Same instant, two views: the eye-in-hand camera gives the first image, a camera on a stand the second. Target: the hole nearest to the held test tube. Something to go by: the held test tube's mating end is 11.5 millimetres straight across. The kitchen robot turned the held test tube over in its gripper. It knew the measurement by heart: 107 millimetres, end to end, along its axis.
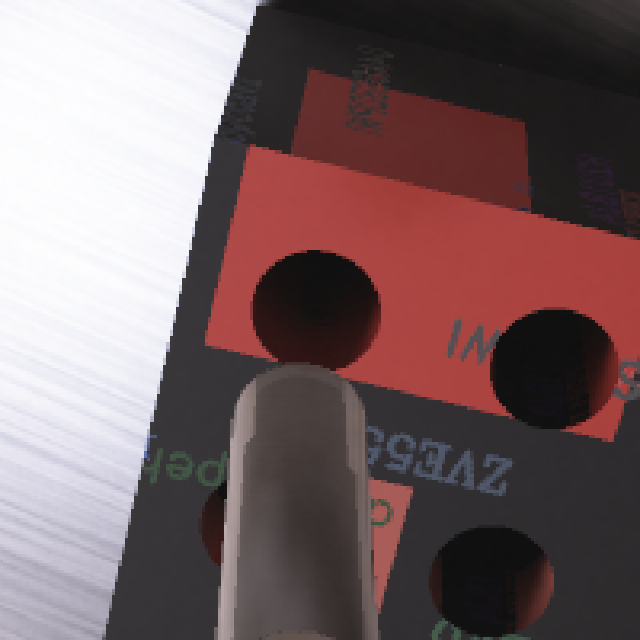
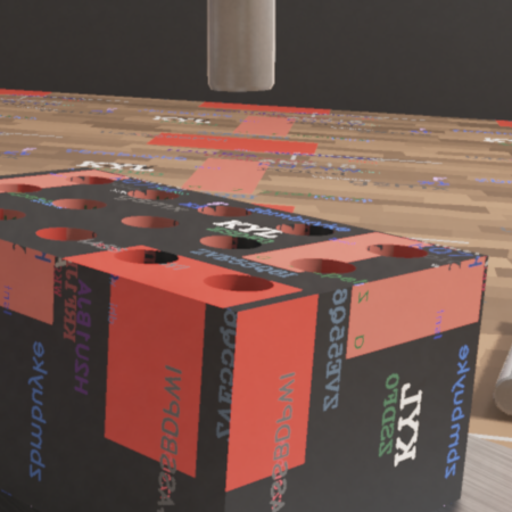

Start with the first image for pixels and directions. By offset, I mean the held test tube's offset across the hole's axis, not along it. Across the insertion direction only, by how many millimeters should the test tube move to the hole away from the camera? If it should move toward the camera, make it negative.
+3 mm

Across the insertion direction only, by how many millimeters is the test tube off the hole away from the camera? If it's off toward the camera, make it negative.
-3 mm

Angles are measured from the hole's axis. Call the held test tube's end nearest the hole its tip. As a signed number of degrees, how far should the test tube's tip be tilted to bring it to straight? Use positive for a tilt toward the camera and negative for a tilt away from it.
+2°

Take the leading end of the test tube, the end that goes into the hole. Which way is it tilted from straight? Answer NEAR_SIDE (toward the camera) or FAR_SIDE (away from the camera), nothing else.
FAR_SIDE

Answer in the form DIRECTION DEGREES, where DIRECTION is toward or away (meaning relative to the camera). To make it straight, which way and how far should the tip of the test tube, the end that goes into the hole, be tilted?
toward 2

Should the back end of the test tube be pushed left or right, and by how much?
Left, 3°
